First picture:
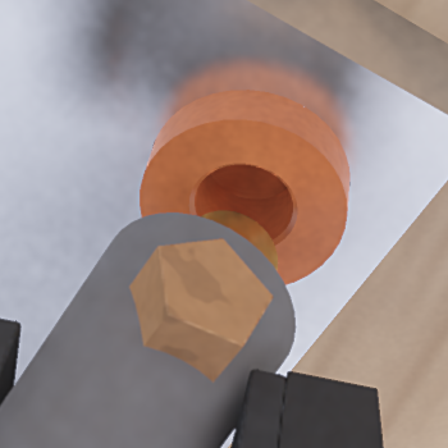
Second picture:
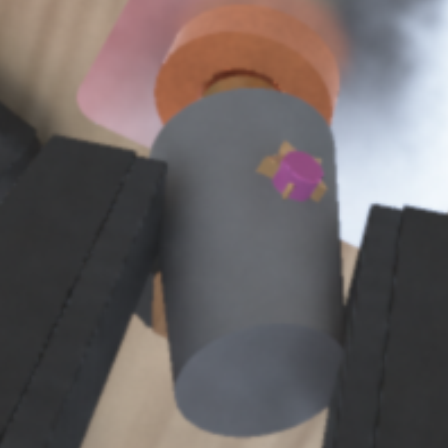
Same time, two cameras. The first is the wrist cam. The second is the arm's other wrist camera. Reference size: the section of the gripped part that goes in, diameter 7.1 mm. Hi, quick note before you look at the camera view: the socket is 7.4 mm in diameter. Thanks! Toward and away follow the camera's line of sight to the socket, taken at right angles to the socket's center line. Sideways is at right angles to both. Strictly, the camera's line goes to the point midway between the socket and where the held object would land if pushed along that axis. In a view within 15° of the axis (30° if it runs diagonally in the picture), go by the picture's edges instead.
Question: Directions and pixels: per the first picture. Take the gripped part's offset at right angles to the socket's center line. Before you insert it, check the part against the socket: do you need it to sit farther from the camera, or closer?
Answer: Closer
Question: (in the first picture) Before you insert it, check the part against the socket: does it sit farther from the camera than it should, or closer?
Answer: Farther
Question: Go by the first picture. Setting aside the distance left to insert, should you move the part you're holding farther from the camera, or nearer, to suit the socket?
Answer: Nearer
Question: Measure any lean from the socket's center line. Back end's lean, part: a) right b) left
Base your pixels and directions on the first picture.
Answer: b
